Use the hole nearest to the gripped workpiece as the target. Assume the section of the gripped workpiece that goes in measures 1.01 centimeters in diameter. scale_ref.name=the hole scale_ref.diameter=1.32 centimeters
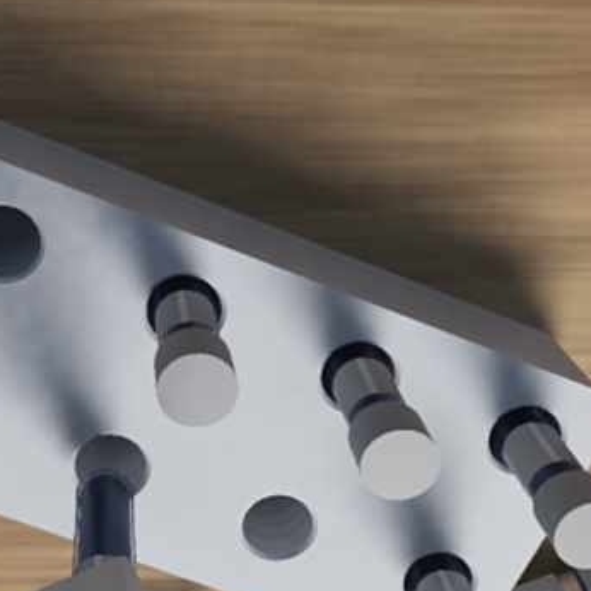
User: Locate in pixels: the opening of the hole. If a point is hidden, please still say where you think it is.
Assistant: (110, 468)
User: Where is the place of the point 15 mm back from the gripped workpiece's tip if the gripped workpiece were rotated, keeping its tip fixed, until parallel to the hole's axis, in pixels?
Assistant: (104, 545)
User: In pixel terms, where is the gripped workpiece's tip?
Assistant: (104, 491)
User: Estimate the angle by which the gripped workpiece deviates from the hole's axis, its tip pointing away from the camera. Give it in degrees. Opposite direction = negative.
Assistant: 0.0
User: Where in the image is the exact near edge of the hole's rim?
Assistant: (110, 436)
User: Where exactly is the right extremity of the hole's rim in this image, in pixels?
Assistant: (146, 468)
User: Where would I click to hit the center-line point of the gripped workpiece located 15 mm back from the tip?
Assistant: (104, 545)
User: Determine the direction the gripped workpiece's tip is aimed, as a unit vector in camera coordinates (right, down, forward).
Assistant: [0.00, -0.31, 0.95]
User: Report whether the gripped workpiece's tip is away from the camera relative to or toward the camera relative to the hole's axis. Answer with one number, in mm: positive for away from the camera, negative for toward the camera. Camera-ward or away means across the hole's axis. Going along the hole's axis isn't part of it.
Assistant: +0.5
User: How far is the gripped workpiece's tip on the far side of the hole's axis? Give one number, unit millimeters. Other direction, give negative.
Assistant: +0.5
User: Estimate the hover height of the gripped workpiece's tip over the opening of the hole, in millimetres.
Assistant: 6.4 mm
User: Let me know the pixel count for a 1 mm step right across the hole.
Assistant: 5.5
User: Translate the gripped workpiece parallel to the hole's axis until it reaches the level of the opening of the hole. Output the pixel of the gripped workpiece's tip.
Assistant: (104, 470)
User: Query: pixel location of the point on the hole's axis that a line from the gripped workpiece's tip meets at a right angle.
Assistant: (110, 488)
